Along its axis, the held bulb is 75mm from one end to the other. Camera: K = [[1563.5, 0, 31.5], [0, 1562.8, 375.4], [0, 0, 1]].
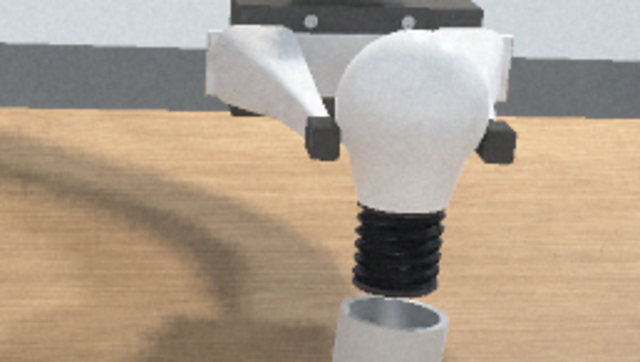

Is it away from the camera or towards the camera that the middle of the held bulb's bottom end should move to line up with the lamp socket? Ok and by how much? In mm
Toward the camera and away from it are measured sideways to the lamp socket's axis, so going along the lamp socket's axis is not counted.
Can't tell exactly from this view: somewhere between 3.0 mm towards and 7.0 mm away. I'd look again from closer, or from another side.
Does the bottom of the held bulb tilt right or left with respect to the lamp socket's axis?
right
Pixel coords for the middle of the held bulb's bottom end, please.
(394, 285)
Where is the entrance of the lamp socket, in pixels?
(394, 312)
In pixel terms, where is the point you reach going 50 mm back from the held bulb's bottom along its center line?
(410, 120)
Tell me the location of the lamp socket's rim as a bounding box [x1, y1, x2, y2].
[348, 297, 440, 328]
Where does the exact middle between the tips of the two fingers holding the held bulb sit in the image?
(412, 146)
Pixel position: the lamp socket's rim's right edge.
(440, 319)
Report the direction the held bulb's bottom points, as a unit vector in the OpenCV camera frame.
[-0.01, 0.93, 0.37]
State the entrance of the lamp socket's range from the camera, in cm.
48.3 cm
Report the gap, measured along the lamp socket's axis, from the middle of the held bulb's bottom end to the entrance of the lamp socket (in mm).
8.8 mm
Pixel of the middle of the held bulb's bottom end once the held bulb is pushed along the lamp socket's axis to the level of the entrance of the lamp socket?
(389, 313)
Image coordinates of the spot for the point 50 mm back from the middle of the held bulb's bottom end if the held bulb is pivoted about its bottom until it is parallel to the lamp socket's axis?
(421, 120)
